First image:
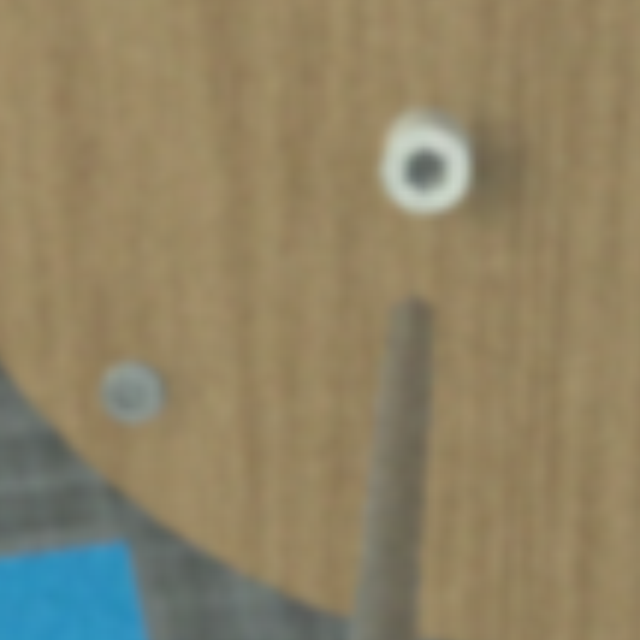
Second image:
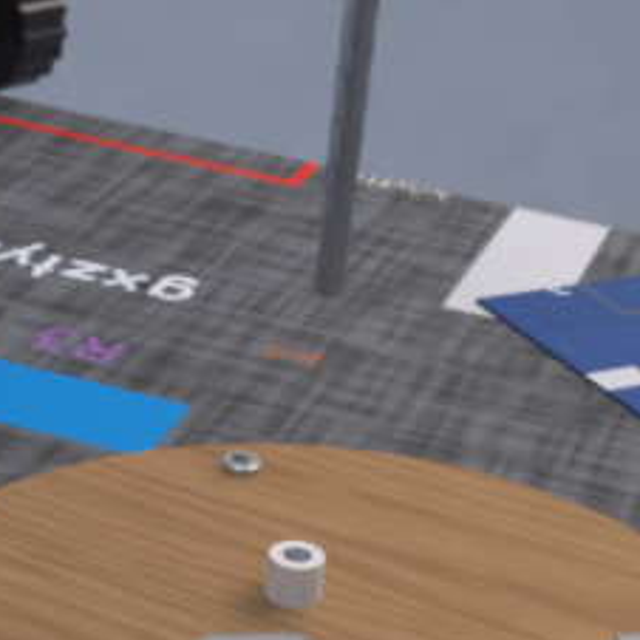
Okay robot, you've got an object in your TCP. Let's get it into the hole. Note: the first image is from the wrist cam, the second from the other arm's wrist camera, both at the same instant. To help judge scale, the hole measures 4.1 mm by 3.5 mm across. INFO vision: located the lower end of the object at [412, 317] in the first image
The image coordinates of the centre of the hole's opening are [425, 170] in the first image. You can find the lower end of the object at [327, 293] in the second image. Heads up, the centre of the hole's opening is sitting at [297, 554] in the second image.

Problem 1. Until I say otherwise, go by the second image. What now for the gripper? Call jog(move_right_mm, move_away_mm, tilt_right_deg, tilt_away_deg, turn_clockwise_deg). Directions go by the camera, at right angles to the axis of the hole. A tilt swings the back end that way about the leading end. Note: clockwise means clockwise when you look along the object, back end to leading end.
jog(0.0, 0.0, 0, 0, 0)
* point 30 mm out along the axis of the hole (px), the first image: [414, 293]
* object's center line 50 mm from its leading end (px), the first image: [387, 596]
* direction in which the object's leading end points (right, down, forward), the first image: [0.01, -0.51, 0.86]
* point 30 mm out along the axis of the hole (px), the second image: [322, 333]
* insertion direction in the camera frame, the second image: [-0.13, 0.89, 0.43]
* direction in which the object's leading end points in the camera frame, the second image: [-0.13, 0.89, 0.43]
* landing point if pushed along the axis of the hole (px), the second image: [297, 554]
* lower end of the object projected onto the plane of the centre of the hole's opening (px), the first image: [425, 170]

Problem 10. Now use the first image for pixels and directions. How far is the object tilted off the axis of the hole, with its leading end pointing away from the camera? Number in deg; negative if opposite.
0
